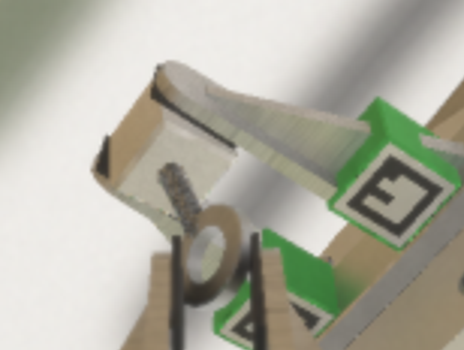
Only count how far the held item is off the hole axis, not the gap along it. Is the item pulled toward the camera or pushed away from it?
pulled
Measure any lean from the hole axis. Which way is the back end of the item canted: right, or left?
It's canted right.
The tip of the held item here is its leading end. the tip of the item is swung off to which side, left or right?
left
